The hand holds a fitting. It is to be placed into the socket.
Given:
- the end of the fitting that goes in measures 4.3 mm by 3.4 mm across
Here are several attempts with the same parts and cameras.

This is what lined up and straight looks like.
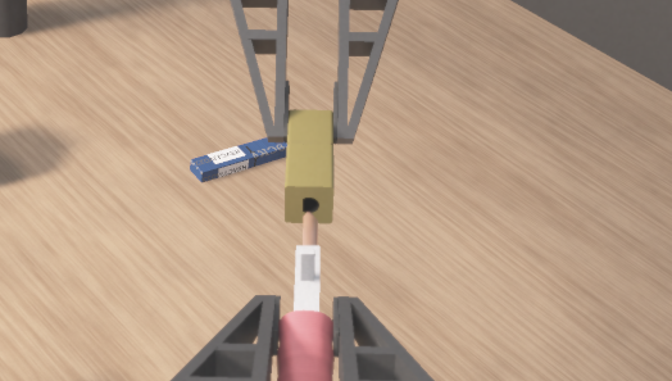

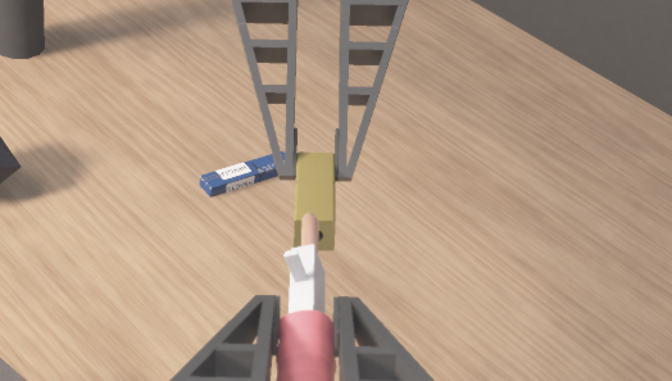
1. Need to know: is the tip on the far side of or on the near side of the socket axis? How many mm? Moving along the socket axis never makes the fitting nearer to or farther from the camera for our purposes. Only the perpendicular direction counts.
near side, 32 mm
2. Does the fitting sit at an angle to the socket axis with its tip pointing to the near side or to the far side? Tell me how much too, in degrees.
0°
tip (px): [309, 215]
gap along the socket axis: 27 mm

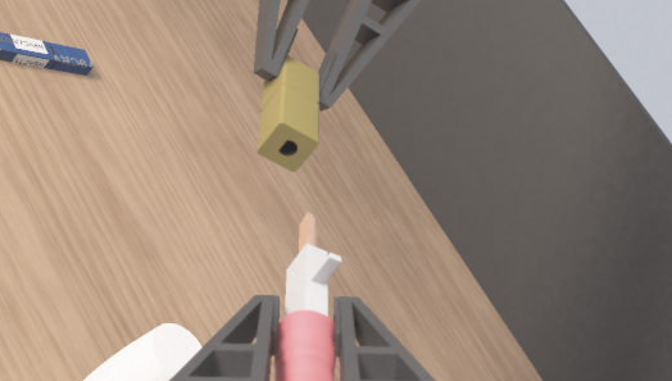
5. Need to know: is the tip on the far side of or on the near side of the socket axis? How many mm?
far side, 4 mm
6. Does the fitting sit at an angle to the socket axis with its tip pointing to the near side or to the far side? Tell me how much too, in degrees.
0°
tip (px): [308, 215]
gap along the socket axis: 20 mm

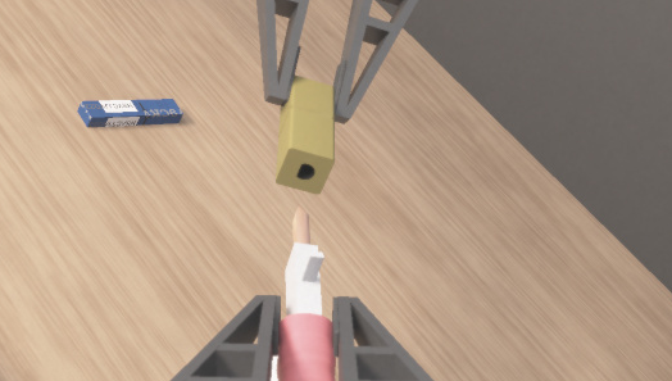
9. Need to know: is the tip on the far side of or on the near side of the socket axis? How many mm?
far side, 3 mm
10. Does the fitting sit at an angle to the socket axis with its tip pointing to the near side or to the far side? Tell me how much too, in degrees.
near side, 3°
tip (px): [299, 209]
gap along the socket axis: 10 mm

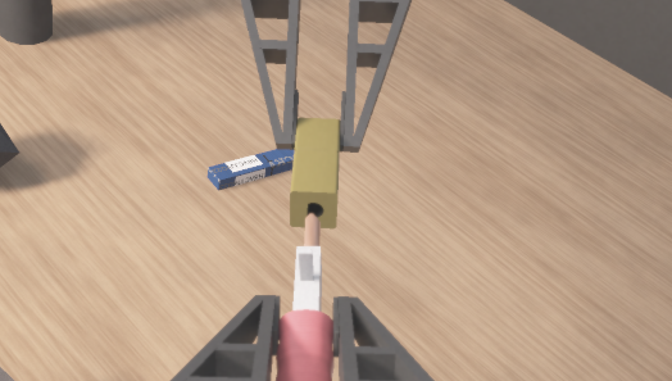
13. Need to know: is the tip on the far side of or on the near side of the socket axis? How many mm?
near side, 5 mm
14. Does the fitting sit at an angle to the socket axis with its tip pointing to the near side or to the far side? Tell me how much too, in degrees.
0°
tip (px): [311, 216]
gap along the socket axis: 7 mm

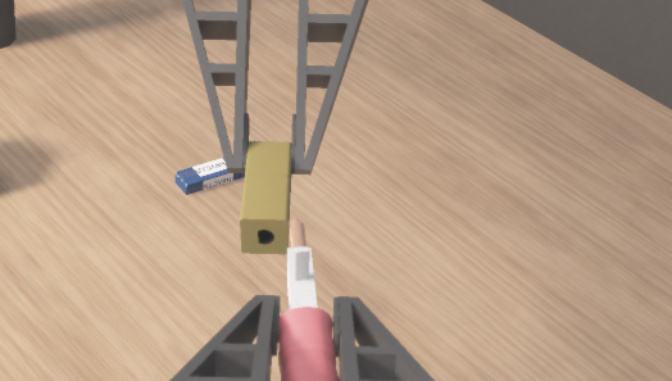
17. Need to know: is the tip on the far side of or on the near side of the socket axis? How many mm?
near side, 8 mm
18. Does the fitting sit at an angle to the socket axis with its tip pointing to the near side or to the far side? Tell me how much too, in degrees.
far side, 4°
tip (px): [294, 221]
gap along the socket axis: 2 mm

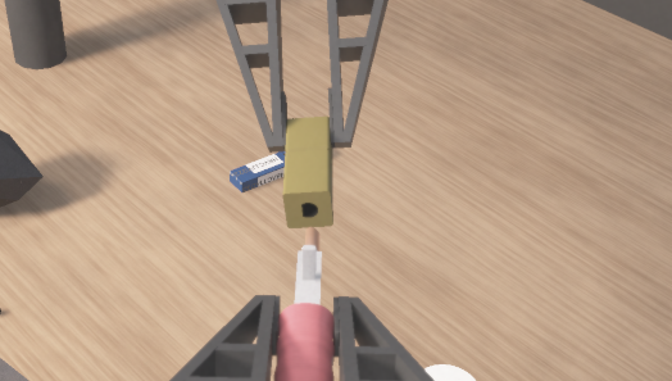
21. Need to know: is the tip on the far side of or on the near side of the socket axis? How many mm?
near side, 1 mm
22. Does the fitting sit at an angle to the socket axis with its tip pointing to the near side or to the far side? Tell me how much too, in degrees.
far side, 9°
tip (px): [311, 229]
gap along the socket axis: 8 mm

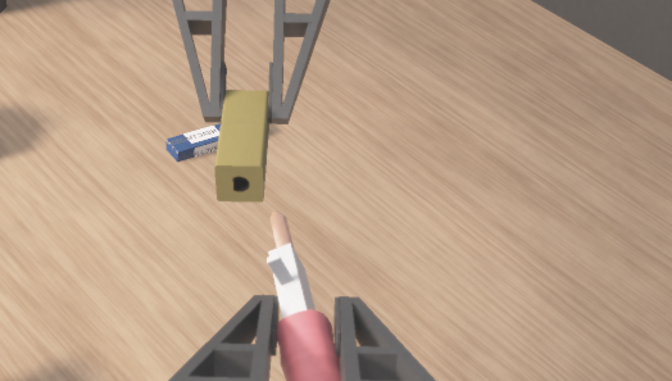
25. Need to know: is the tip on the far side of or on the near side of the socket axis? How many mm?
near side, 1 mm
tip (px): [276, 213]
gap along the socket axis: 10 mm
